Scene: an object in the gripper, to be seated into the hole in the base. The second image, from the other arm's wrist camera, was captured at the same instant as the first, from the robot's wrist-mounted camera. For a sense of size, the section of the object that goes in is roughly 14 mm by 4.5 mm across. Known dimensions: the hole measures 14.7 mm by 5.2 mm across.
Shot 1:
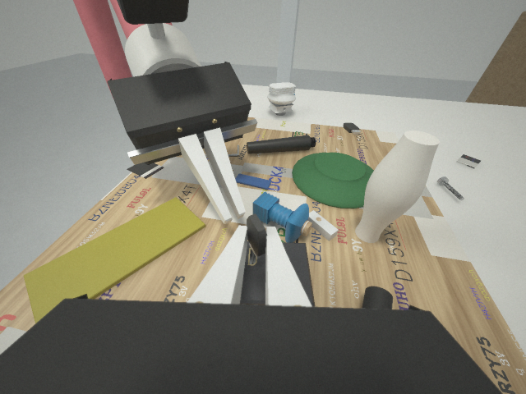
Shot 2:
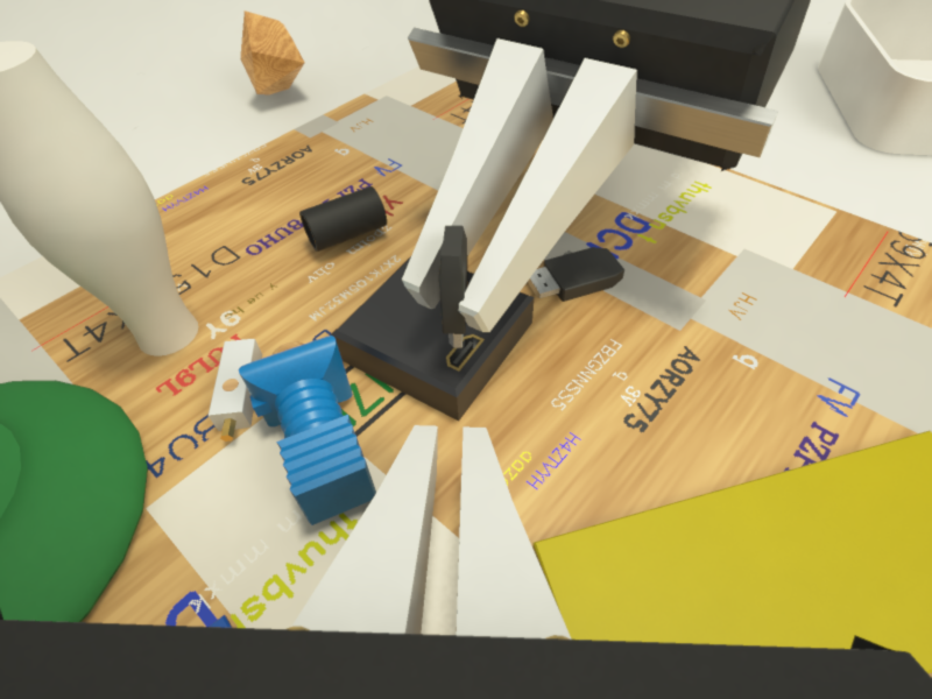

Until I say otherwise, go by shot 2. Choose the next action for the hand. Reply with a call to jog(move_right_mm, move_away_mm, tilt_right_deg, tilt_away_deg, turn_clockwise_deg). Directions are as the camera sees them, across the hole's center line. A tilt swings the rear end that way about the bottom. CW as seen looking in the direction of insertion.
jog(1.8, -1.3, -1, -3, 30)
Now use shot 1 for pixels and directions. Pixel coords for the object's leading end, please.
[255, 251]
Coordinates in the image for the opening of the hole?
[252, 256]
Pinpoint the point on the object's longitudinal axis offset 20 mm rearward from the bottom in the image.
[256, 237]
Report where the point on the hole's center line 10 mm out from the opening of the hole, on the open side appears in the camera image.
[252, 249]
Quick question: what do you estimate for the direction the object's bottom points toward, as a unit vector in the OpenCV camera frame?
[-0.05, 0.70, 0.71]
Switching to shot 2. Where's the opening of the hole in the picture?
[463, 351]
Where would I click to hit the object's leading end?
[456, 333]
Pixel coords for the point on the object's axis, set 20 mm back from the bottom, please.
[454, 288]
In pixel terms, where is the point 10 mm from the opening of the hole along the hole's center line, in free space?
[462, 332]
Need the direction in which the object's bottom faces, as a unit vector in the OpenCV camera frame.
[0.02, 0.69, 0.73]
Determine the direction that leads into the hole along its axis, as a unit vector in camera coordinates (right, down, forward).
[0.04, 0.64, 0.76]
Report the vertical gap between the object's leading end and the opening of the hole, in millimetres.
8
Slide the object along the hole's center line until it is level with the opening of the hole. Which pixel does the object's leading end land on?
[457, 348]
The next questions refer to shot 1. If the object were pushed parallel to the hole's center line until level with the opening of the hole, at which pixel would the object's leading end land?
[255, 256]
